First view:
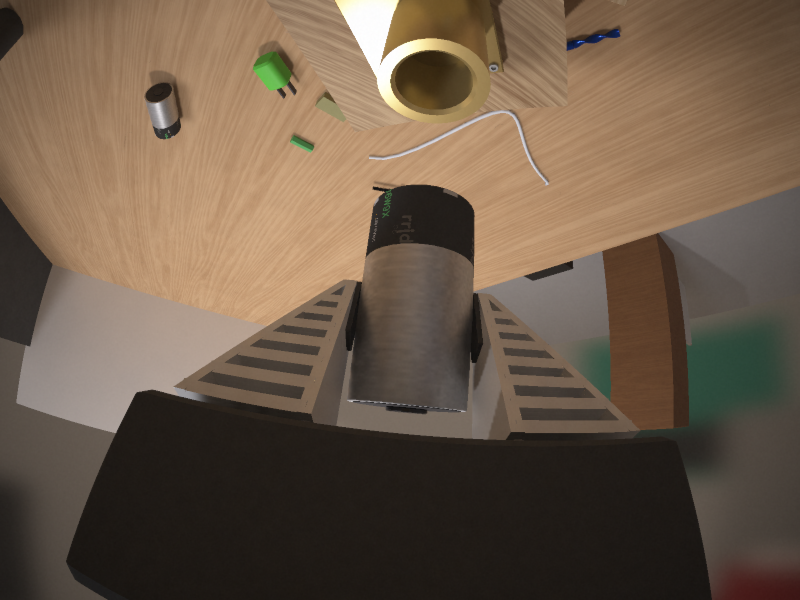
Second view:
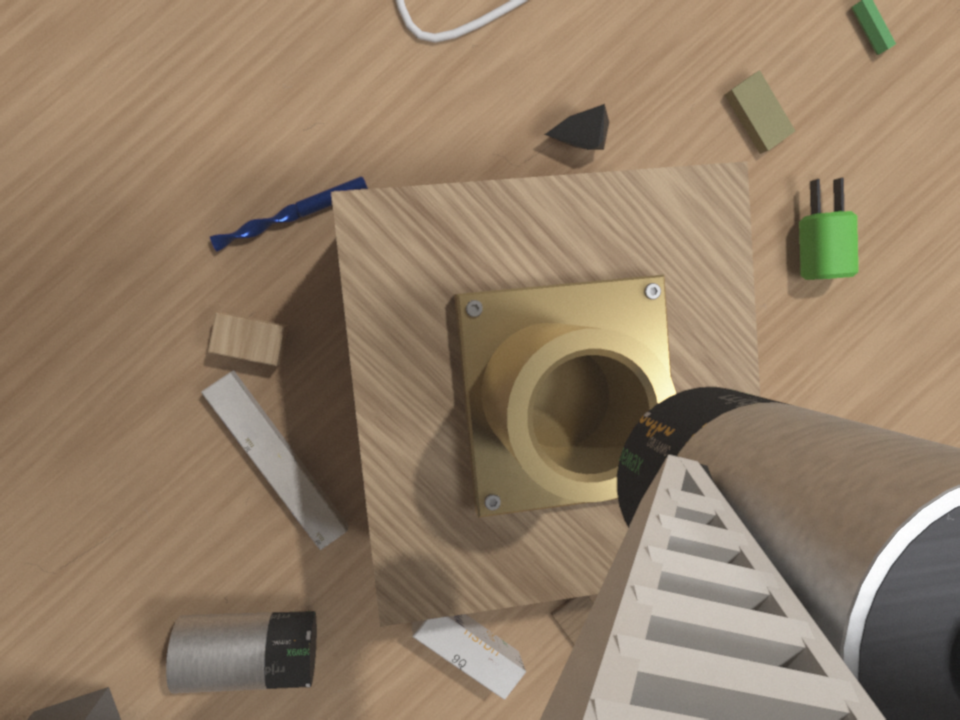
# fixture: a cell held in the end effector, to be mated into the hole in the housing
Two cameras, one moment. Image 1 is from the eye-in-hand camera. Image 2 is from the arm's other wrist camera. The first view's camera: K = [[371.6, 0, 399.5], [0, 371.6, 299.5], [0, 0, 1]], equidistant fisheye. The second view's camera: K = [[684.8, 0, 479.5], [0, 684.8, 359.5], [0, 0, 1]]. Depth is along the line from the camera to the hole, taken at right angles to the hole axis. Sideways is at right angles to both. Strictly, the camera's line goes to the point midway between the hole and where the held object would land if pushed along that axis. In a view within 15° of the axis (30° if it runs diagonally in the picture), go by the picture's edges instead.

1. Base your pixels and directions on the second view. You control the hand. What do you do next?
It's lined up and straight, so slide it straight in.
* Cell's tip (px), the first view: (423, 213)
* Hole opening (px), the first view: (433, 84)
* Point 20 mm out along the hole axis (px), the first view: (431, 115)
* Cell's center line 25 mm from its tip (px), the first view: (417, 285)
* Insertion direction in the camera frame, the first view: [0.10, -0.94, 0.31]
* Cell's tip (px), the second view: (704, 477)
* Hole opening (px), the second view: (593, 416)
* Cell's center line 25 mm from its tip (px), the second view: (784, 522)
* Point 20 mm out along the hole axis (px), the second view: (617, 429)
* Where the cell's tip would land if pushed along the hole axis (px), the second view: (593, 416)
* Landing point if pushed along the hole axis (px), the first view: (433, 84)
